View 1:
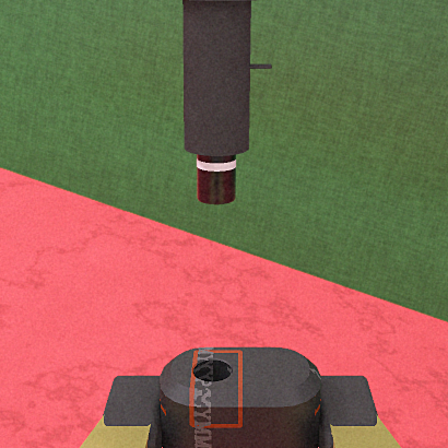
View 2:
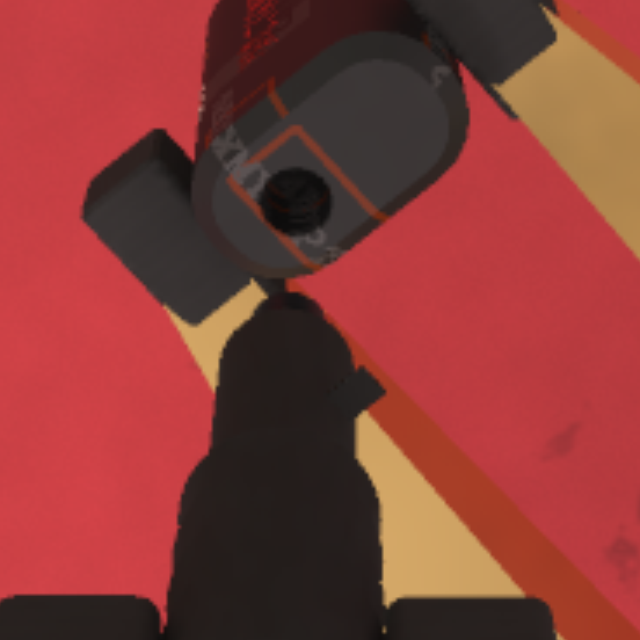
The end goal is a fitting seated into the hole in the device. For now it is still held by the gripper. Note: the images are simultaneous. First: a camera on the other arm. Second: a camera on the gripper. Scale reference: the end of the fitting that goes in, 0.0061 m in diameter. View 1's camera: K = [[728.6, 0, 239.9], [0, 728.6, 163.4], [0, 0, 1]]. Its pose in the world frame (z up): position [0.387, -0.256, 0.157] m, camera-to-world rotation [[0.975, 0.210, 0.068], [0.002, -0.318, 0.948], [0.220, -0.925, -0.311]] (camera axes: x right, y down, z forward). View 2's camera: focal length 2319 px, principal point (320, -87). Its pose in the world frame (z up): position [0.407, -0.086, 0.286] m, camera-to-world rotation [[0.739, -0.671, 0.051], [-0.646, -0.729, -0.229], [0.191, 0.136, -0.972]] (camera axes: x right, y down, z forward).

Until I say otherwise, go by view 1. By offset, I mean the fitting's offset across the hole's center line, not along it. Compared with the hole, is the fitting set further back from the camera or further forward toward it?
Further back

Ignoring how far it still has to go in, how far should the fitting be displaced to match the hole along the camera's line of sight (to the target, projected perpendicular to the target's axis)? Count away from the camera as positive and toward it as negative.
-2.2 mm

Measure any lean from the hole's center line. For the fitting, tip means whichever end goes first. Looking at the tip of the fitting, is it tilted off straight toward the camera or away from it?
Toward

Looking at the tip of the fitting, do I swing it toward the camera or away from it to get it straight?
Away

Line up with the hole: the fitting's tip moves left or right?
left
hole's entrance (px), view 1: (212, 369)
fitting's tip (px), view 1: (216, 198)
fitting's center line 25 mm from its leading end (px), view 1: (216, 38)
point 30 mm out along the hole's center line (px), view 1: (210, 201)
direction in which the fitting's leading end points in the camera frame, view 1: [-0.01, 0.96, 0.26]
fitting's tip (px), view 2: (288, 326)
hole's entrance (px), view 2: (296, 202)
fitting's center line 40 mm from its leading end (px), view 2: (276, 594)
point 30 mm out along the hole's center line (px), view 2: (298, 355)
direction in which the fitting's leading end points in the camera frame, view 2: [0.01, -0.23, 0.97]
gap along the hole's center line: 29.7 mm
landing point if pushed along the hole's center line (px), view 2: (287, 179)
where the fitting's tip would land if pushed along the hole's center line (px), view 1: (218, 362)

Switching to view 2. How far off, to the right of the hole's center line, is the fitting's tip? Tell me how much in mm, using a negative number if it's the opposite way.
-0.7

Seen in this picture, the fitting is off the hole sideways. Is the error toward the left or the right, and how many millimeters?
Toward the left, 0.7 mm

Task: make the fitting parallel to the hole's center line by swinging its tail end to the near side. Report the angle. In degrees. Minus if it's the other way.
-2

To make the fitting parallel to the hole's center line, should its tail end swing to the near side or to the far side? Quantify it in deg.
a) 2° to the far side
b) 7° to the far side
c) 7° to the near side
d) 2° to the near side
a
